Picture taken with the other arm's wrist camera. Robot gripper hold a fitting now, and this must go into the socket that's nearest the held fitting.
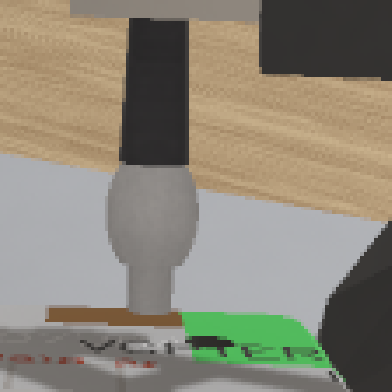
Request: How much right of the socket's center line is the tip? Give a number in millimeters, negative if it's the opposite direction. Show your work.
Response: Tip at [149, 310], socket at [209, 341]
Gap along the axis ≈ 2.6 mm
Pushed straight in, it lands at [148, 337]
Its miss has a component of 61.6 px left
Scale that way ≈ 10.73 px/mm
Offset = 61.6 / 10.73 = 5.7 mm
=> -5.7
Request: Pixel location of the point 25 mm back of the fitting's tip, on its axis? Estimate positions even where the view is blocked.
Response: [157, 45]
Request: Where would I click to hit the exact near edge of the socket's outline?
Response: [210, 347]
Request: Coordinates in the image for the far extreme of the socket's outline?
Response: [209, 335]
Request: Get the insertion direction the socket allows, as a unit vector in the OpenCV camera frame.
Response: [-0.03, 1.00, 0.06]
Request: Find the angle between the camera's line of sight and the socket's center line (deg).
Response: 76°
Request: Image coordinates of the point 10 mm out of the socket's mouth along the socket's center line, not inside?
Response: [213, 235]
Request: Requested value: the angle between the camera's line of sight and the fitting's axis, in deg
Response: 78°
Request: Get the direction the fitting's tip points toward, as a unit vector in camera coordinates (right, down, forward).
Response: [-0.03, 1.00, 0.06]
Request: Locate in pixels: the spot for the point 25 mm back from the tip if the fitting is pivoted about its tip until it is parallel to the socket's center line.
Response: [157, 45]
